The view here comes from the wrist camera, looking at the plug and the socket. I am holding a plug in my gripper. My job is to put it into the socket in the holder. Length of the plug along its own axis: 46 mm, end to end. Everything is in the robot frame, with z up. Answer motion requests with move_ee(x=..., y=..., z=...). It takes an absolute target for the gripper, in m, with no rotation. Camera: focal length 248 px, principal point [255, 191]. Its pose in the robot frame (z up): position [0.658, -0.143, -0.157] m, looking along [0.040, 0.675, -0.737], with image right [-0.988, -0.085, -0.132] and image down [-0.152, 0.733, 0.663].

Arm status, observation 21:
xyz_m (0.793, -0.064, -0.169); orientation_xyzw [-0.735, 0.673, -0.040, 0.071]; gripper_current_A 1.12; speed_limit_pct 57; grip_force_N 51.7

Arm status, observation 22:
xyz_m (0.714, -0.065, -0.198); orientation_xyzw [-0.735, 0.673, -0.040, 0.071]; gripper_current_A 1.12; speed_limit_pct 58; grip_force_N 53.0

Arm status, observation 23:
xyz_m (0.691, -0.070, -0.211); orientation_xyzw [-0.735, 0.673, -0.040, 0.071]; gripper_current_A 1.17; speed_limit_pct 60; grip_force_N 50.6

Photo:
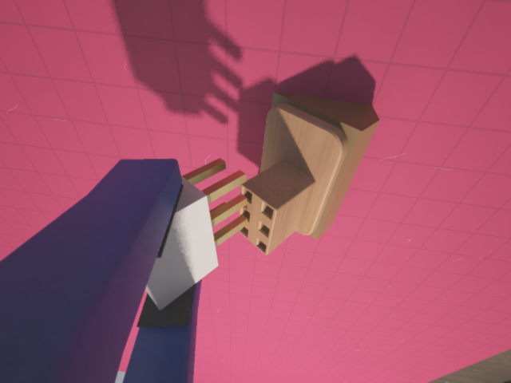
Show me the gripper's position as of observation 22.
(0.714, -0.065, -0.198)
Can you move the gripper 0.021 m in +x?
move_ee(x=0.712, y=-0.070, z=-0.211)
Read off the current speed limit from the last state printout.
60%
